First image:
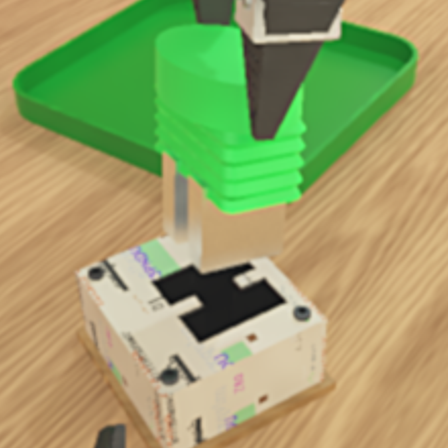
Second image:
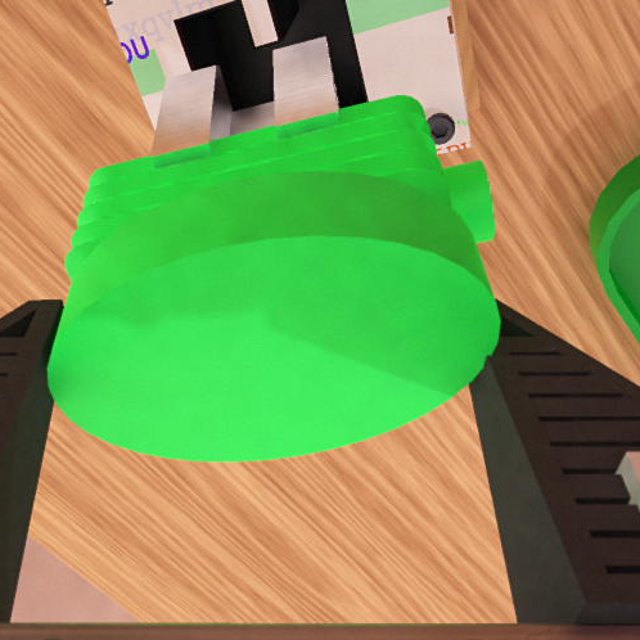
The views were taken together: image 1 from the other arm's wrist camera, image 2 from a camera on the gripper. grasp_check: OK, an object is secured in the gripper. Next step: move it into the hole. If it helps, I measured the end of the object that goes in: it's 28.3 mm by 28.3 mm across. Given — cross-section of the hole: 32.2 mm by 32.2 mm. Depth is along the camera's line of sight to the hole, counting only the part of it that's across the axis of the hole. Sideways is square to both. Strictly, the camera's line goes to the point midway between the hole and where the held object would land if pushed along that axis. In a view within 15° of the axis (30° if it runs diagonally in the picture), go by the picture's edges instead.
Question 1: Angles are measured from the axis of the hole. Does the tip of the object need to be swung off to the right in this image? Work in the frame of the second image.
Yes.

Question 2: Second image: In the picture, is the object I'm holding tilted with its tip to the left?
Yes

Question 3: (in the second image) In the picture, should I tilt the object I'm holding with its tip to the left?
No

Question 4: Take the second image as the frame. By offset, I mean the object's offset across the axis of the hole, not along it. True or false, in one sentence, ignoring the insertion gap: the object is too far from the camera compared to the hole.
True, it is too far from the camera.

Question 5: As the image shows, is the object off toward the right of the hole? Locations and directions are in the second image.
Yes

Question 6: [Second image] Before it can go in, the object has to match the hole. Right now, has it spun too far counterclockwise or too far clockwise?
clockwise

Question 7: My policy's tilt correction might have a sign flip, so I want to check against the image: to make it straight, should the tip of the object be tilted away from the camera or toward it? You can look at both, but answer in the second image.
The tip should be tilted away from the camera.

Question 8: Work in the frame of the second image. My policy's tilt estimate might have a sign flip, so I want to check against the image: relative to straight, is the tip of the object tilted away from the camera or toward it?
The tip is tilted toward the camera.

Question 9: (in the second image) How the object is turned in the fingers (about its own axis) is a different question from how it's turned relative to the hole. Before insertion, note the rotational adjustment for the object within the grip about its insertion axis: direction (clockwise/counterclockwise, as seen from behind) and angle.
Clockwise, 14°

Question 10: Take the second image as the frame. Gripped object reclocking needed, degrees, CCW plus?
-14°
